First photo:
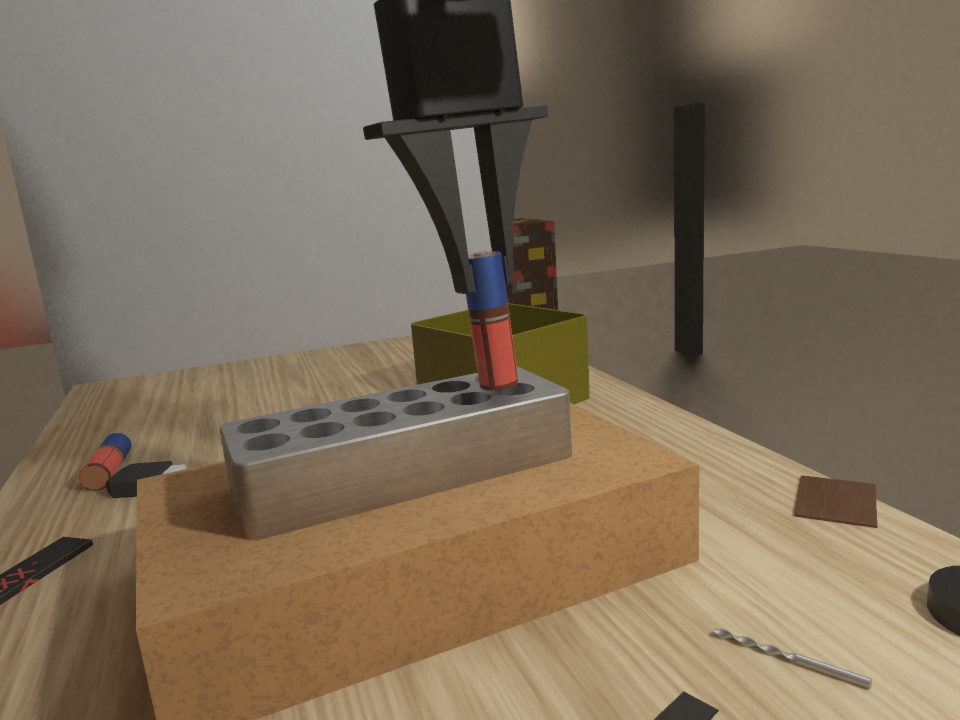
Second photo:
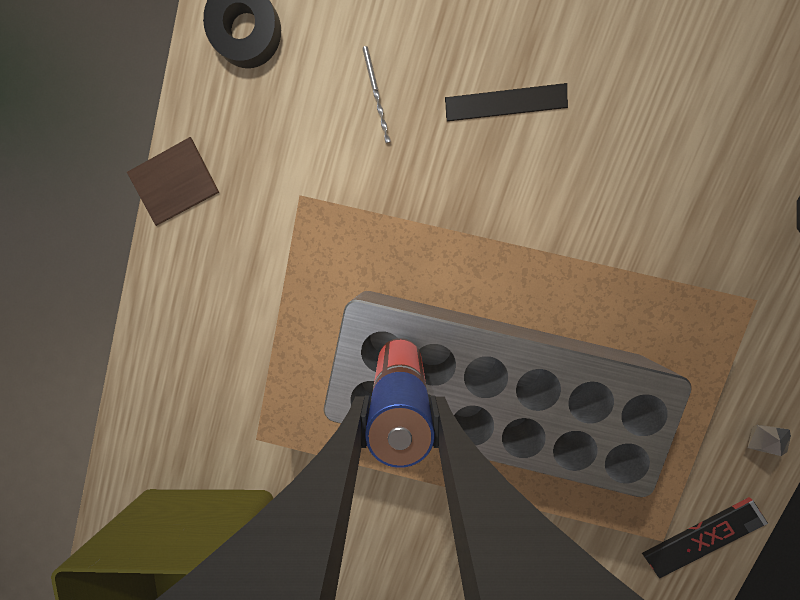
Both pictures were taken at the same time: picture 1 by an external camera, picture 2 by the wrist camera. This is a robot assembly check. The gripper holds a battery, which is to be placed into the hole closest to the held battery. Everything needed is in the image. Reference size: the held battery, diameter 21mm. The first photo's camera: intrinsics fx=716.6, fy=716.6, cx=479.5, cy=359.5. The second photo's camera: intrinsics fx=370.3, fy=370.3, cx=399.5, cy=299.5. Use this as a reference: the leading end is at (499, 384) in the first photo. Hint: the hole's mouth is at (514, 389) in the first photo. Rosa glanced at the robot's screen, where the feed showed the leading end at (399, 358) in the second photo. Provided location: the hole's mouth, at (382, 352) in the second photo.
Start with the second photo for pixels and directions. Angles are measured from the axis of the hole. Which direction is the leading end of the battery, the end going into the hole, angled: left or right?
left
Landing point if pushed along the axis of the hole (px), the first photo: (499, 392)
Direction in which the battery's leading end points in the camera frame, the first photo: [0.14, 0.95, 0.27]
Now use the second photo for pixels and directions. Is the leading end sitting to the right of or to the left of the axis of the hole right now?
Right
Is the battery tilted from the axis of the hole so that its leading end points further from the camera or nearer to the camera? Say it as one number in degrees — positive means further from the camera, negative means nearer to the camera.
-1
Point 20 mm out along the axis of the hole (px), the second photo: (377, 365)
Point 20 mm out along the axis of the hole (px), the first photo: (512, 353)
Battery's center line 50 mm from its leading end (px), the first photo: (486, 293)
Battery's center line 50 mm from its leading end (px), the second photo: (399, 406)
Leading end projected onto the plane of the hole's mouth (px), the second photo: (400, 356)
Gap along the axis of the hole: 4.5 mm
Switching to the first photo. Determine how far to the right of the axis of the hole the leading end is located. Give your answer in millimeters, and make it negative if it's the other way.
-8.1
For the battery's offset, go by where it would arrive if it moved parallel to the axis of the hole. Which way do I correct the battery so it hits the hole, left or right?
right
